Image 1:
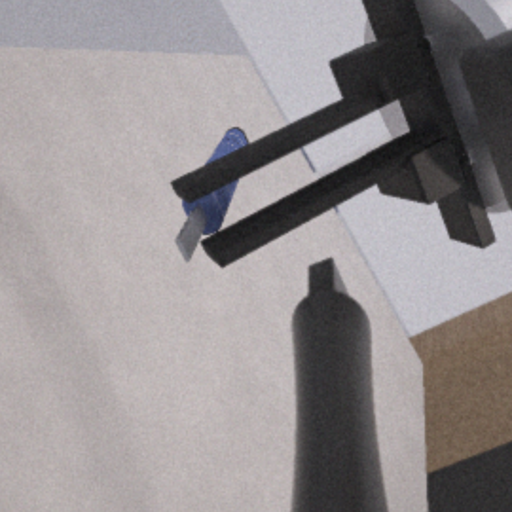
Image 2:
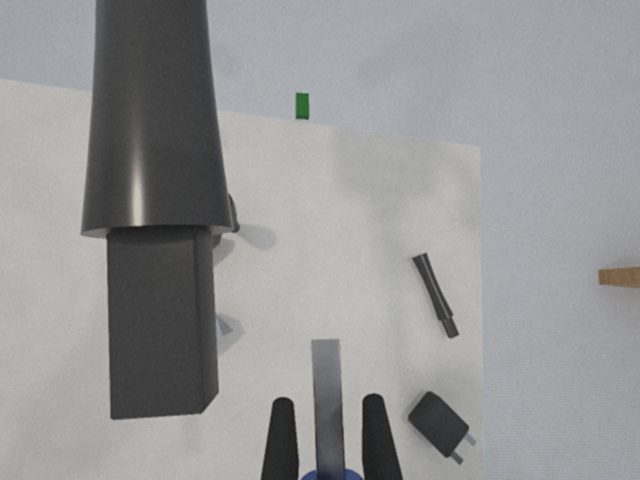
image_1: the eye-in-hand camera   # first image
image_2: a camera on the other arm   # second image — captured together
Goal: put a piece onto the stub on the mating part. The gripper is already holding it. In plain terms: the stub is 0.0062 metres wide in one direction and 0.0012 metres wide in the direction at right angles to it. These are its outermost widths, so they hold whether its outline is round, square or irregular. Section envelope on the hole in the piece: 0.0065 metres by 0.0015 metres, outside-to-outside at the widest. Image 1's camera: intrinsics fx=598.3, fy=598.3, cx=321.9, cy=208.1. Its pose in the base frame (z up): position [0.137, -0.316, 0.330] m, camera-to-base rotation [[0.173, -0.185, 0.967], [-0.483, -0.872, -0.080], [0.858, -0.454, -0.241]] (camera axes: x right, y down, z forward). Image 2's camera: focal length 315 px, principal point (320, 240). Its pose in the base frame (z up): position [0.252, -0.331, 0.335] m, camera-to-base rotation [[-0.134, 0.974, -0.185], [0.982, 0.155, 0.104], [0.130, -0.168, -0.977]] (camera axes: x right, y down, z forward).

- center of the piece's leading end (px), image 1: (329, 280)
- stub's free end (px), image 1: (182, 250)
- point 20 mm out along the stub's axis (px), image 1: (163, 286)
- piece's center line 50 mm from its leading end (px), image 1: (336, 427)
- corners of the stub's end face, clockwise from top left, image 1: (173, 239), (178, 237), (190, 261), (186, 263)
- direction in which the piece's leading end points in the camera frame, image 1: [-0.01, -0.33, 0.94]
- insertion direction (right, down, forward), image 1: [-0.04, -0.29, 0.96]
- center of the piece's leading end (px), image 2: (168, 406)
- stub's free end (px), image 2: (325, 339)
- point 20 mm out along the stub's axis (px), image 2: (321, 245)
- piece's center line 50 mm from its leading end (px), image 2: (155, 26)
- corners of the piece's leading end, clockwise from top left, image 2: (108, 421), (138, 399), (220, 393), (203, 415)
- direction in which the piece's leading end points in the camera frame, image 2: [0.07, 0.99, -0.07]
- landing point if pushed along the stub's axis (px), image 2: (168, 410)
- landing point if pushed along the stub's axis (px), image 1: (328, 280)

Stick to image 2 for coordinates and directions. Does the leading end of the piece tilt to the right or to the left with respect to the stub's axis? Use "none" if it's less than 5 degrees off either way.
none

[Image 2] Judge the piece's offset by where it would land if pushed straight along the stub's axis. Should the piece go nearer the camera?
No

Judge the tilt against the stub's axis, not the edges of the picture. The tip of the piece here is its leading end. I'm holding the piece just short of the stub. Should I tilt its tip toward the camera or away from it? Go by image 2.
Away from the camera.

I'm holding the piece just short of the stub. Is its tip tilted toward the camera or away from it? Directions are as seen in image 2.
Toward the camera.
